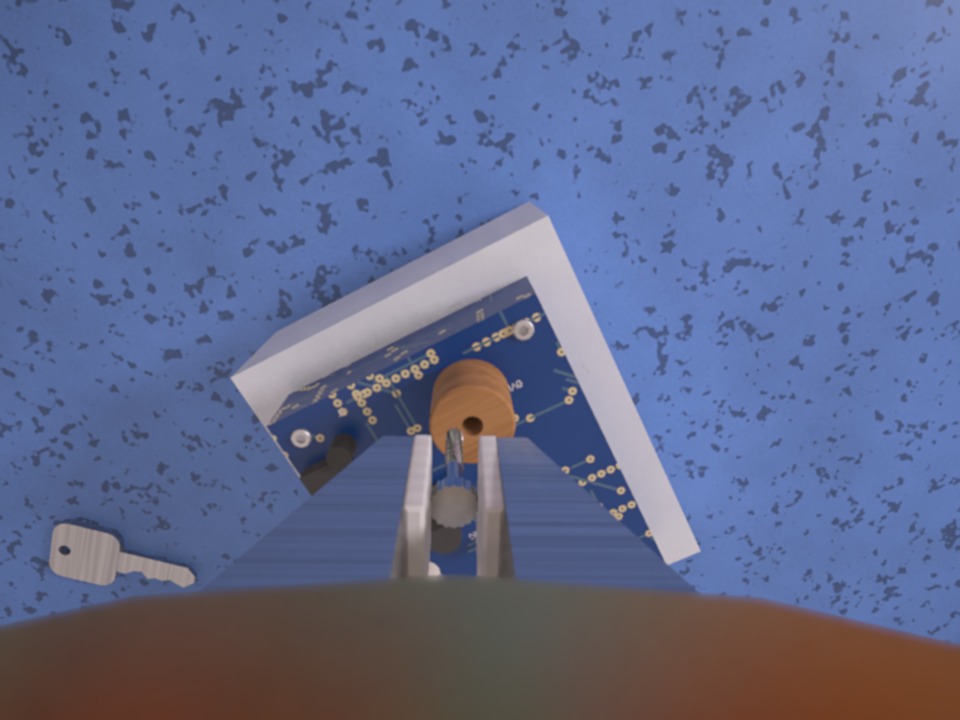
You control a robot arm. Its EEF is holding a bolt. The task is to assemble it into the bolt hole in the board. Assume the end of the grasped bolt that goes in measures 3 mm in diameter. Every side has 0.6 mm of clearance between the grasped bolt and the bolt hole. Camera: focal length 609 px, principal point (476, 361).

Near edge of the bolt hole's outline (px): (472, 416)
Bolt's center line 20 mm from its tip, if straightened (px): (452, 495)
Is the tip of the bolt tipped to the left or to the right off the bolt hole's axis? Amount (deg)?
0°
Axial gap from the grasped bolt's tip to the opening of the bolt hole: 6 mm
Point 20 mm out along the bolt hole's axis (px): (475, 480)
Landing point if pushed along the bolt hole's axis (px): (454, 420)
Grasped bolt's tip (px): (454, 434)
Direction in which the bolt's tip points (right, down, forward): [-0.03, -0.35, 0.94]
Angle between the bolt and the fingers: 1°
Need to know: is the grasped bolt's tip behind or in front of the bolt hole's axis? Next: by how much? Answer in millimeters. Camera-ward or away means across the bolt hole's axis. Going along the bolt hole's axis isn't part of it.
In front, 1 mm
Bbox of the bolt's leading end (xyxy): [445, 427, 462, 442]
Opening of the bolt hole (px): (472, 426)
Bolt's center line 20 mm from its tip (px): (454, 497)
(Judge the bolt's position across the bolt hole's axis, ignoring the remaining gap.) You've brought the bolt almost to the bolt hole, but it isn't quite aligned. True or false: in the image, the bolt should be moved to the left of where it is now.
False
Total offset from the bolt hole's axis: 4 mm
